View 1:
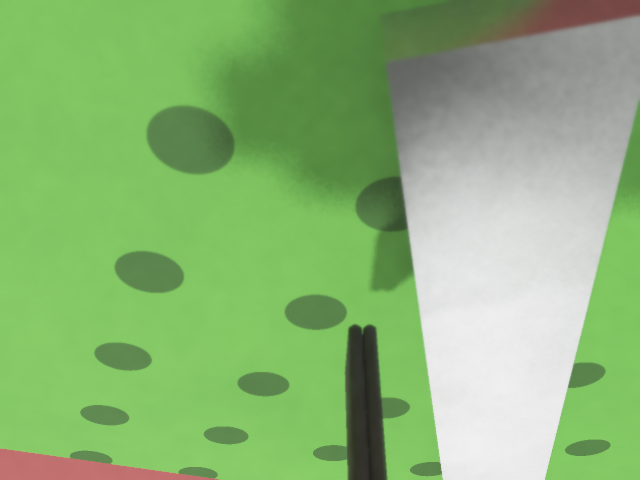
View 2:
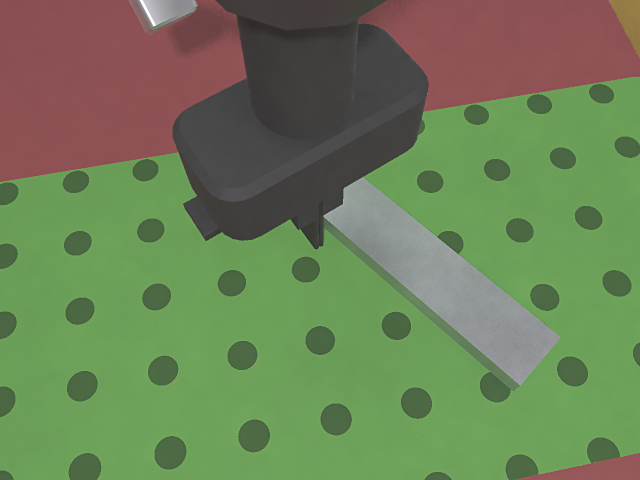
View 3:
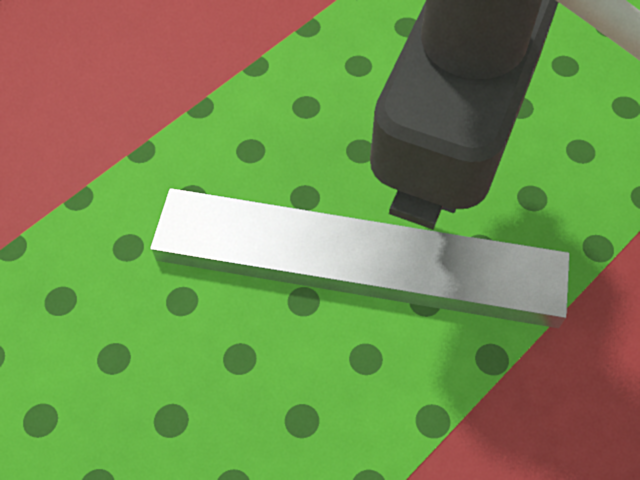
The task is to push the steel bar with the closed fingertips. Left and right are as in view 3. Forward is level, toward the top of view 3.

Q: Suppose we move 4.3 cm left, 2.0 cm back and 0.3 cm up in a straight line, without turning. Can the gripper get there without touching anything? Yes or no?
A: Yes
